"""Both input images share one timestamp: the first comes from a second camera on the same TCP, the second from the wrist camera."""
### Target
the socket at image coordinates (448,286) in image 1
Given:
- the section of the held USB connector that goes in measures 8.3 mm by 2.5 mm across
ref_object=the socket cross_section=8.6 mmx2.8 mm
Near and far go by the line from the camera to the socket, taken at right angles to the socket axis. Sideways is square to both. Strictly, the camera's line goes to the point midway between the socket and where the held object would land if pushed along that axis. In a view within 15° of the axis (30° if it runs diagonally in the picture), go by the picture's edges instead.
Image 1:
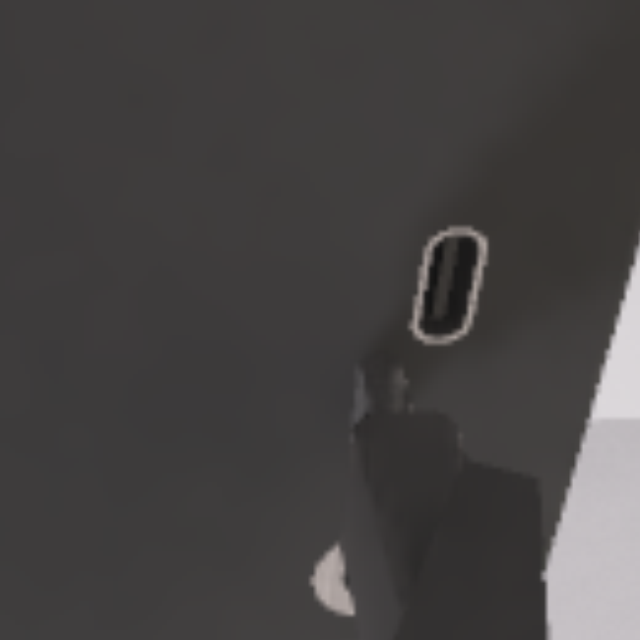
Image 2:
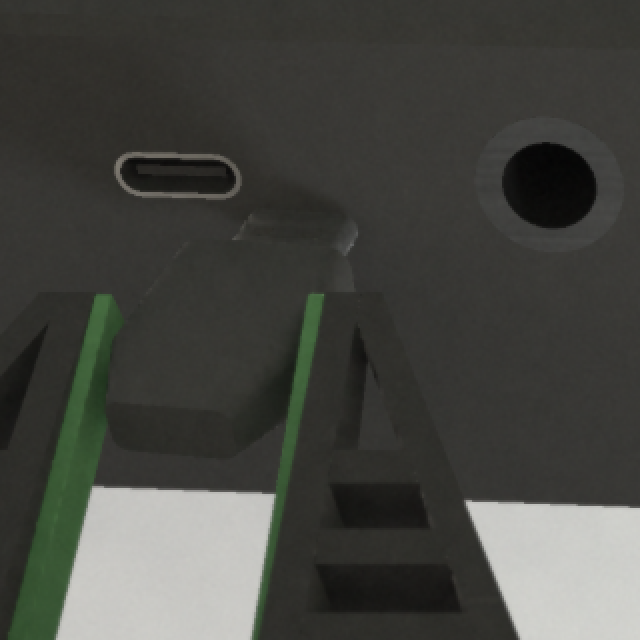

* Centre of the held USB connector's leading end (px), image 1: [374, 400]
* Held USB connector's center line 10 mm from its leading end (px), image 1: [404, 518]
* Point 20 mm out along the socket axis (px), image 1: [541, 553]
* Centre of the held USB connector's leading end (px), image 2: [304, 223]
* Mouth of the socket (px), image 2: [178, 175]
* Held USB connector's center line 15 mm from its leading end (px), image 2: [230, 339]
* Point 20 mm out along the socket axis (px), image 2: [75, 313]
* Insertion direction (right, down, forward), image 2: [0.06, -0.55, 0.84]
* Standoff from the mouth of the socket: 0 mm
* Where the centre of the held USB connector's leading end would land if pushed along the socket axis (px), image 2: [306, 220]
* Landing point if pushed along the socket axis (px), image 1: [372, 394]

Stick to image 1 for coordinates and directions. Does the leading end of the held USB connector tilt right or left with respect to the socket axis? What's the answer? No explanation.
Right

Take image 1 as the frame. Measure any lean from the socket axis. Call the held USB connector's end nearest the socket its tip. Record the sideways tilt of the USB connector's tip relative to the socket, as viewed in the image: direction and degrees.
Right, 2°

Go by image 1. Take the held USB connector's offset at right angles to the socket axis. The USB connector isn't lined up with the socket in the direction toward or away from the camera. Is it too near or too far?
Too far

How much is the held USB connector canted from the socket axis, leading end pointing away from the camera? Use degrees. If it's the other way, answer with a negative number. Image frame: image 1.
+6

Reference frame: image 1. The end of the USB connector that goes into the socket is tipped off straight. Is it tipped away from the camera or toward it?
away
